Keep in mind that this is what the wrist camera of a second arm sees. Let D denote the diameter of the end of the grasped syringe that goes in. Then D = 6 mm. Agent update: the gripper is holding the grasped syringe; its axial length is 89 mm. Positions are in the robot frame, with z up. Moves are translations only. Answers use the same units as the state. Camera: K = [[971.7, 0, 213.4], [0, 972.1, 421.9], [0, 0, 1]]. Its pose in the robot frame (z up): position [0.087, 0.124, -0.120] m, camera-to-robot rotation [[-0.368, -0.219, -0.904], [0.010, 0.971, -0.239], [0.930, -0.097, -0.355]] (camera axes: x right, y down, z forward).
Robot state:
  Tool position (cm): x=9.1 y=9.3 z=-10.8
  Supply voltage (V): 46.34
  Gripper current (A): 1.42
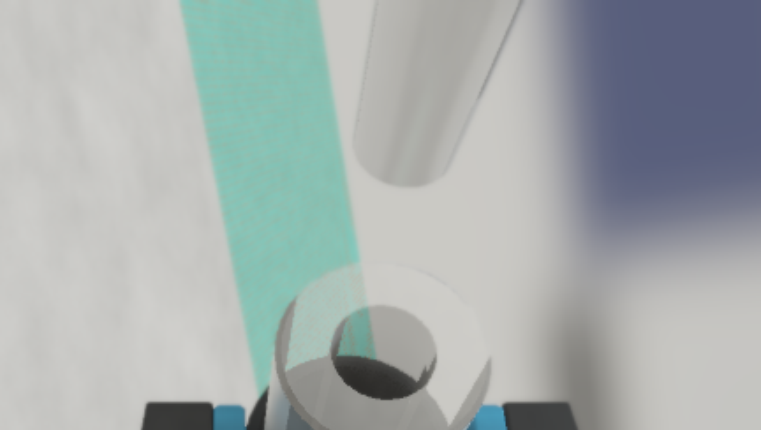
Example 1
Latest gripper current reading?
1.42 A

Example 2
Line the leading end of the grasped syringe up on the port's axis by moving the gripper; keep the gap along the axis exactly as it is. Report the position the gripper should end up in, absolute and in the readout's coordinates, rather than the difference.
x=9.0 y=9.4 z=-10.6
